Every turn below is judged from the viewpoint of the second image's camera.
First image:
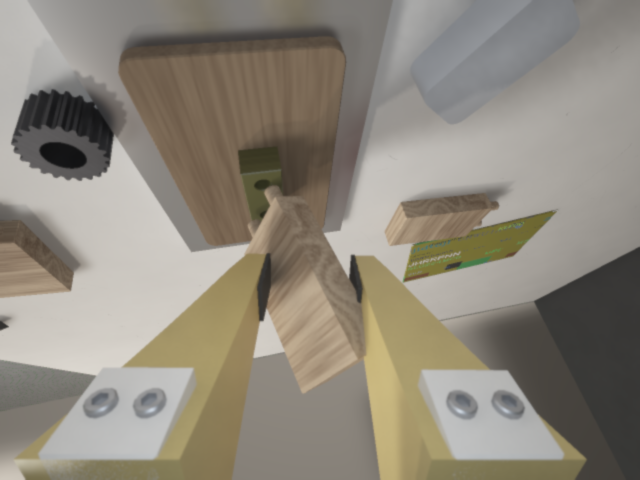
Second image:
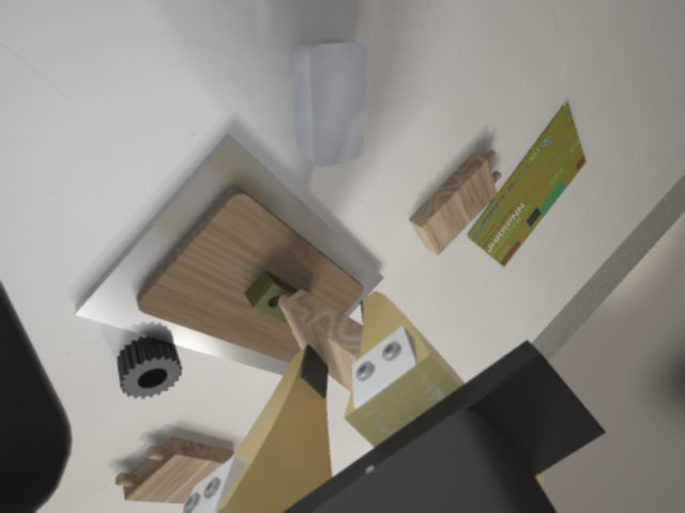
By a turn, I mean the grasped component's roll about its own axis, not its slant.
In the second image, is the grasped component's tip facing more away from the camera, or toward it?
Away
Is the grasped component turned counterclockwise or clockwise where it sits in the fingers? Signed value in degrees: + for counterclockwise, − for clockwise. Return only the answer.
-28.6
